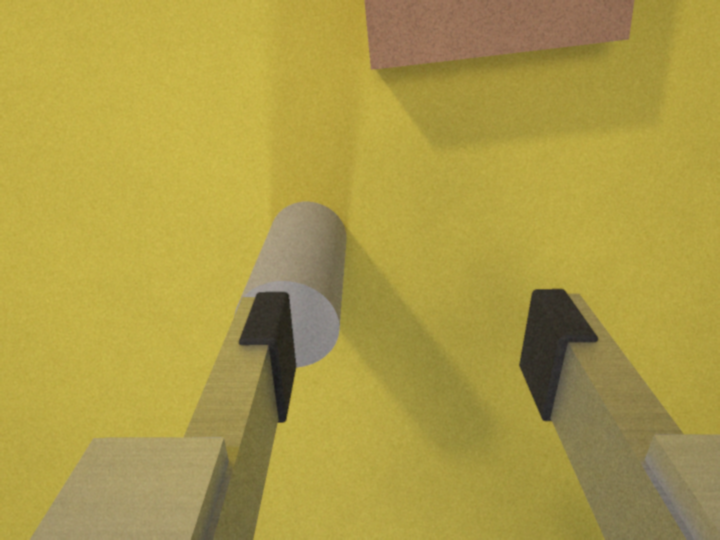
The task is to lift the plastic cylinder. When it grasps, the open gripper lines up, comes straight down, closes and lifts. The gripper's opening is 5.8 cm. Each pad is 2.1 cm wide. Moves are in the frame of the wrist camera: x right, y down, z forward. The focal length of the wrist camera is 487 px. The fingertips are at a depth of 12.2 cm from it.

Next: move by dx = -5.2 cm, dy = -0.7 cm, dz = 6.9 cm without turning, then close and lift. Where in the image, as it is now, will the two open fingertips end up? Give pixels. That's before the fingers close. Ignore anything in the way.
(185, 292) and (332, 290)

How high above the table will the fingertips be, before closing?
5.8 cm

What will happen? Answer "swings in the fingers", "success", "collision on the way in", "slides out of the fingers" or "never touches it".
collision on the way in

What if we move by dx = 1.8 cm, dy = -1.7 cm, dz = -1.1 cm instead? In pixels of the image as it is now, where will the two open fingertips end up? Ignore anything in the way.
(366, 262) and (621, 259)

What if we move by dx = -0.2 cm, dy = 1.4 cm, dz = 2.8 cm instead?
(298, 364) and (486, 363)

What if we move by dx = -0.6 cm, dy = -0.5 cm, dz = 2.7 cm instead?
(287, 303) and (476, 301)

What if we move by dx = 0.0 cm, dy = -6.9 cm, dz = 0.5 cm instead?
(296, 67) and (517, 63)

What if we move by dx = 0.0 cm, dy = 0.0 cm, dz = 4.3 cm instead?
(310, 315) and (481, 314)

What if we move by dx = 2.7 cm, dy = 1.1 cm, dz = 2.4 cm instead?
(395, 358) and (589, 357)

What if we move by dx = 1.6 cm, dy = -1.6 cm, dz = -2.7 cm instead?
(353, 266) and (650, 263)
